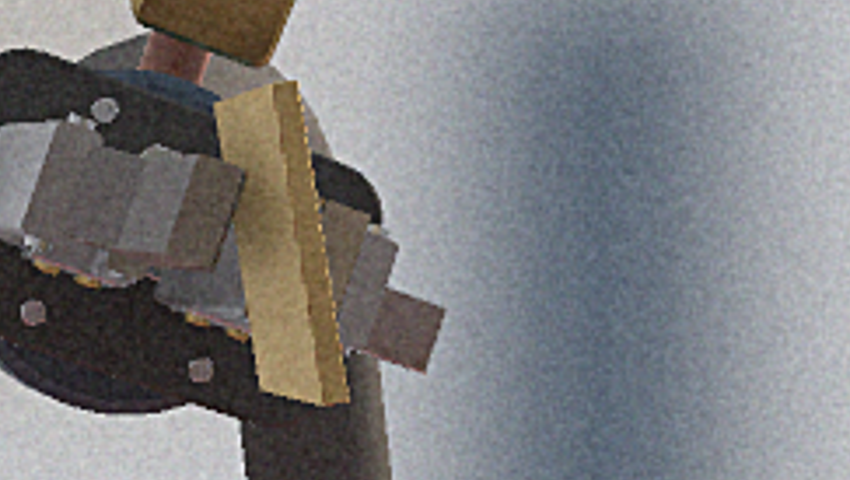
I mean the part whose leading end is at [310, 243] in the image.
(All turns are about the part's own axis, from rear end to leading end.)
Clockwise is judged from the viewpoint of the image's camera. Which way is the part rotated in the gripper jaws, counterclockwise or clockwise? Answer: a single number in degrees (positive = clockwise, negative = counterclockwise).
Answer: -28.7

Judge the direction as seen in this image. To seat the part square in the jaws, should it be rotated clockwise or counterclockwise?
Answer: clockwise

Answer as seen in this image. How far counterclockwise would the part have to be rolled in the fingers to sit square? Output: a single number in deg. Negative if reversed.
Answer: -28.7

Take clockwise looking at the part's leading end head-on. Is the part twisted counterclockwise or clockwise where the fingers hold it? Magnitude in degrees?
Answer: counterclockwise, 28.7 degrees
